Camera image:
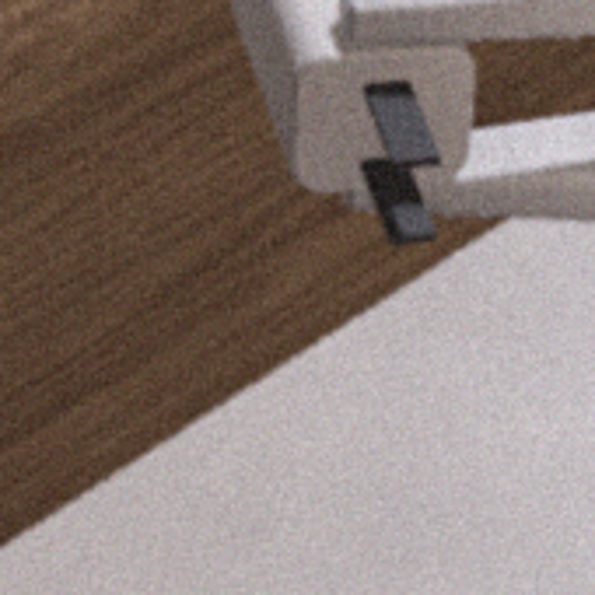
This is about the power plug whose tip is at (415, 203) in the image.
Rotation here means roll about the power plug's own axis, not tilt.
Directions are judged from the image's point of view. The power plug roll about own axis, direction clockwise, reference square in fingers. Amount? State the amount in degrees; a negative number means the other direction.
1
